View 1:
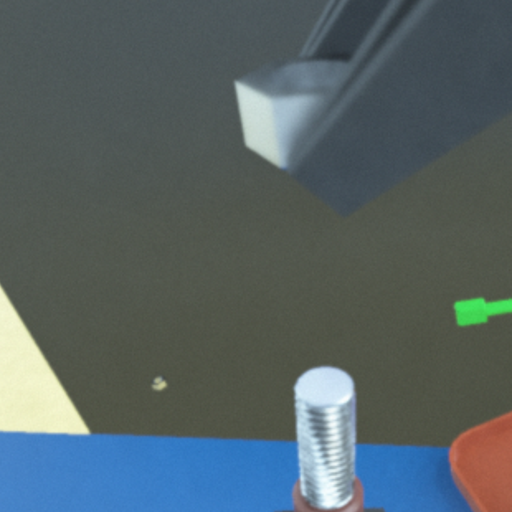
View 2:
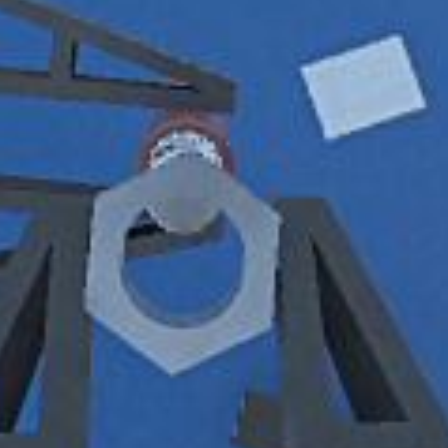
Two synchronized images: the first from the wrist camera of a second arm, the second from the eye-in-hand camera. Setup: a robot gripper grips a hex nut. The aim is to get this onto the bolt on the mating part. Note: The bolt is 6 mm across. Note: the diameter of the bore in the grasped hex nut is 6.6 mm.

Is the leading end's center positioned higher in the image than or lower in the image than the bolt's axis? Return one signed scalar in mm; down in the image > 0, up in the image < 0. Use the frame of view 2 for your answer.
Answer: +0.1
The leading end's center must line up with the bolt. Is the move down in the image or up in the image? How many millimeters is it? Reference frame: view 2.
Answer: 0.1 mm up
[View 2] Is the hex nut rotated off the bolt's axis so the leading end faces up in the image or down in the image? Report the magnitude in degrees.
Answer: 4.1° down
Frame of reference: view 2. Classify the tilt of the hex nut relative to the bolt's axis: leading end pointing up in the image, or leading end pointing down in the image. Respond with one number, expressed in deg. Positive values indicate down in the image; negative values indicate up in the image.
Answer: +4.1
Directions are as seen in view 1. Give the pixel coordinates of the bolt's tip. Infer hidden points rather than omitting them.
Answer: [324, 385]
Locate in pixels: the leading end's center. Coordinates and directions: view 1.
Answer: [319, 142]
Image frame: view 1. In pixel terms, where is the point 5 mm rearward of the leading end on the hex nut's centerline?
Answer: [312, 75]
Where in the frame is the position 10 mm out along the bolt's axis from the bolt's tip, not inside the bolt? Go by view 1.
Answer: [322, 300]
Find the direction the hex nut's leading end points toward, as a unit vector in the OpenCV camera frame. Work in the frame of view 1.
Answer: [0.08, 0.80, 0.59]
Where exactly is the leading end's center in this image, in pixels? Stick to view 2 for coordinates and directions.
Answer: [183, 252]
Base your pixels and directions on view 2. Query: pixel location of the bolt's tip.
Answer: [184, 192]
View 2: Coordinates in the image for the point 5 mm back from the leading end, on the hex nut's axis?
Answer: [182, 261]
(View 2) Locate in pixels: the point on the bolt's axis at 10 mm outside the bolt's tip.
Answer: [184, 212]
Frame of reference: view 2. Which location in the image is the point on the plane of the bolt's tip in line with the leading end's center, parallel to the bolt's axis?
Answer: [184, 193]
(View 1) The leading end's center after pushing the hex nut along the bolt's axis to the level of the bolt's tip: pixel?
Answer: [325, 385]
